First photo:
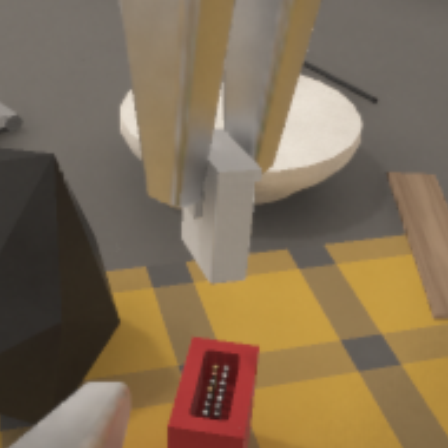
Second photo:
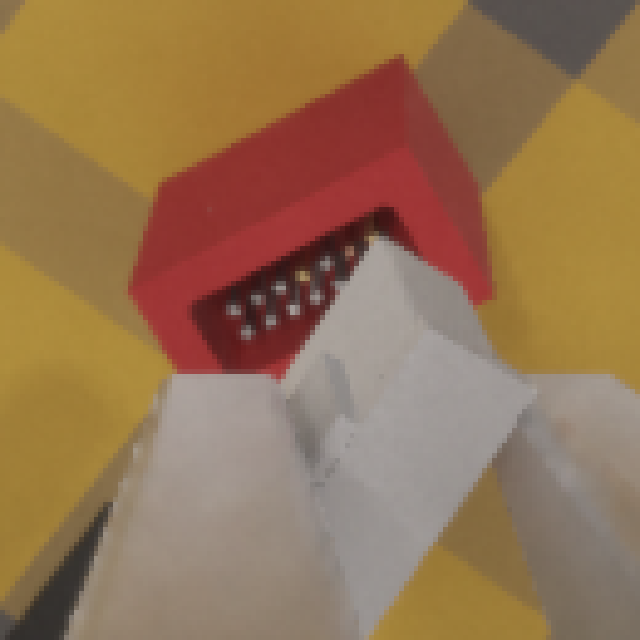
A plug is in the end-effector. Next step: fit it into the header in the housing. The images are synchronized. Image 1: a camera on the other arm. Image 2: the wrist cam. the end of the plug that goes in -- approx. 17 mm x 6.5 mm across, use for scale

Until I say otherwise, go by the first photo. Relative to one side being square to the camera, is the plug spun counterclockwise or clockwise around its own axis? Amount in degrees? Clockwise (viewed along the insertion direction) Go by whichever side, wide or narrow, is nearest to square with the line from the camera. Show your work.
Across its leading end, its midline runs from (194, 260) to (229, 256)
Square to the camera, that would run from (193, 257) to (230, 259)
So it's rolled about 21° counterclockwise
Answer: 21 degrees counterclockwise

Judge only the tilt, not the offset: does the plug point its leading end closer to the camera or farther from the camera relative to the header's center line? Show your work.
If it were straight, the plug would be seen about 54° from end-on
It's seen about 61° from end-on
Its rear end leans 61 - 54 = 7° farther from the camera, so its leading end points closer to the camera
Answer: closer

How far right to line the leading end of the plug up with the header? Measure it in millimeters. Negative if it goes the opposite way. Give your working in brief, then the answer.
Leading end at (212, 258), header at (216, 383)
Gap along the axis ≈ 25.0 mm
Pushed straight in, it lands at (206, 363)
Its miss has a component of 11.1 px left
Scale that way ≈ 5.27 px/mm
Offset = 11.1 / 5.27 = 2.1 mm
Answer: 2.1

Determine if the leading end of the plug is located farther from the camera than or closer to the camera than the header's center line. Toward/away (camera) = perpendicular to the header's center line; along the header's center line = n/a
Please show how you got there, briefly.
The first photo: leading end at (212, 258), header at (216, 383)
The second photo: leading end at (347, 369), header at (309, 294)
Let g be the gap along the axis, d the offset away from the first photo's camera, and s the offset to the right in the first photo
s ≈ -2.1 mm
In the first photo it looks 21.4 mm out along the axis: 0.7 g + 0.71 d + 0.01 s = 21.4
In the second photo it looks 4.5 mm out along the axis: 0.37 g - 0.6 d + 0.71 s = 4.5
Solving: g = 25.1 mm, d = 5.5 mm
Answer: farther

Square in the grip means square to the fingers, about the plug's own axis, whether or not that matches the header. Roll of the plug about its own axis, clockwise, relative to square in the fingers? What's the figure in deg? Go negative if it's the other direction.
32

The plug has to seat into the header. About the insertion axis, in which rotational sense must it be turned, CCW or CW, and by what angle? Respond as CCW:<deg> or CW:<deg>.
CW:27

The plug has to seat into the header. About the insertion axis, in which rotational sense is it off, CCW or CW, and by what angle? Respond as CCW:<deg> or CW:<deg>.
CCW:27
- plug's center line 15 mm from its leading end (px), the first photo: (218, 178)
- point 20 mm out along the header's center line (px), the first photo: (221, 301)
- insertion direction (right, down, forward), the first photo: [-0.05, 0.79, 0.61]
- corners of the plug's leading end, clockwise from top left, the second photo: (378, 233), (465, 285), (317, 502), (231, 451)
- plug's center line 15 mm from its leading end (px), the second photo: (376, 461)
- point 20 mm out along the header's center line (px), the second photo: (301, 406)
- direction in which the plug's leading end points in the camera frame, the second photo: [0.00, -0.21, 0.98]
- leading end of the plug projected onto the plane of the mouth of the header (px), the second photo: (350, 233)

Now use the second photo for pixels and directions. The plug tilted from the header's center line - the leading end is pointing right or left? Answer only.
left

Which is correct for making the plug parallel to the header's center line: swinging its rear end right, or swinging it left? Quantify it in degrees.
7 degrees left
